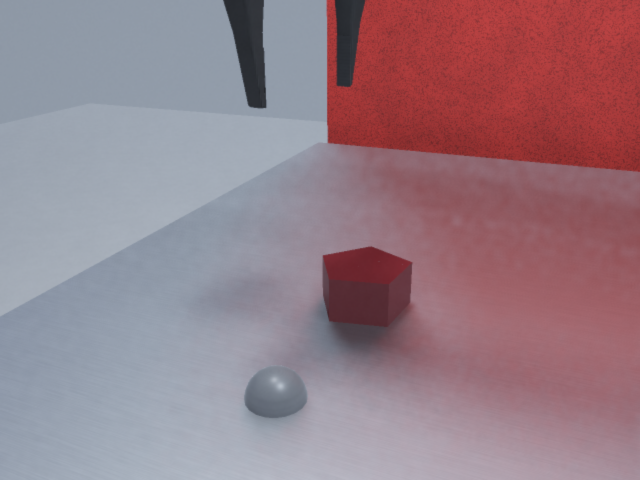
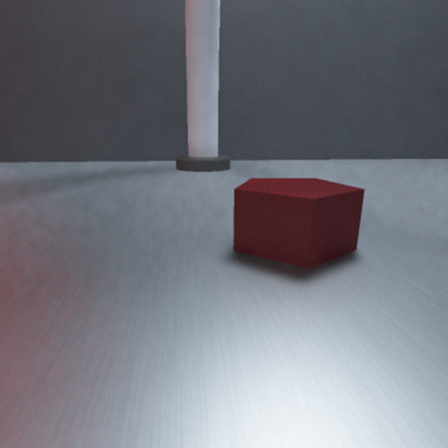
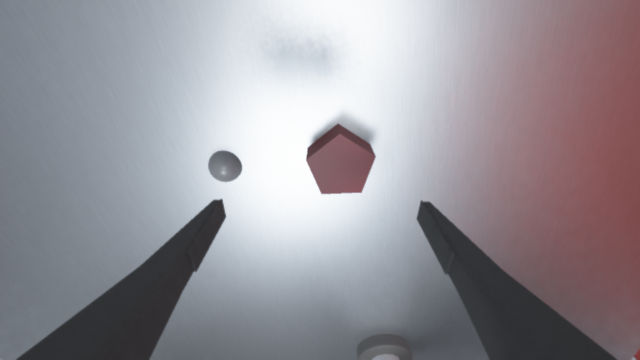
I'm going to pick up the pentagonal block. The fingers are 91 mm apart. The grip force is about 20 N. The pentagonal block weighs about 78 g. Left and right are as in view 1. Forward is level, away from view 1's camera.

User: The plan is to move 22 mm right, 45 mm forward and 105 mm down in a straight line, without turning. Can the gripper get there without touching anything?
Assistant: Yes
